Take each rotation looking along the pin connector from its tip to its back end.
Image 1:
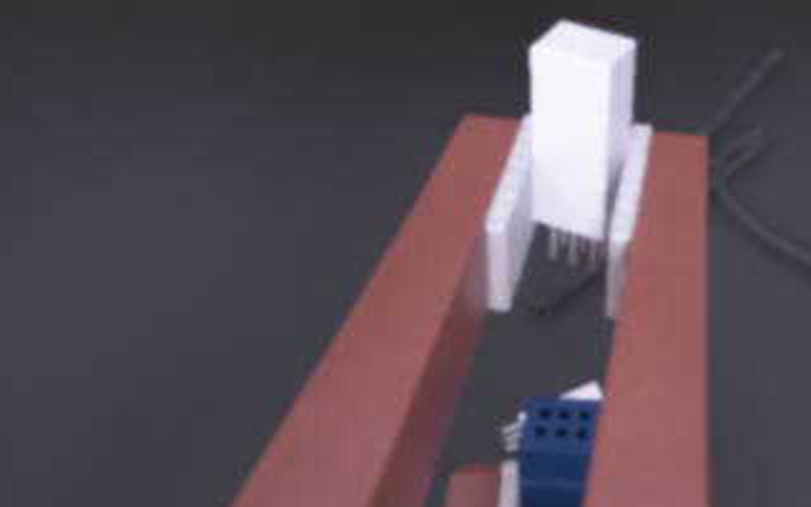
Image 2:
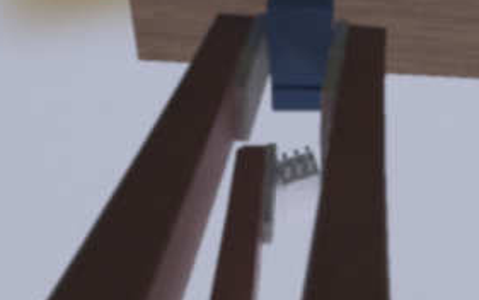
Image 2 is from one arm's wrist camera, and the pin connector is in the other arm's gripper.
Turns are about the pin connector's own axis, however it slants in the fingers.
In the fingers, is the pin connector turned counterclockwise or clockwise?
Counterclockwise
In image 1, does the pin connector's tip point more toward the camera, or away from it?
Away
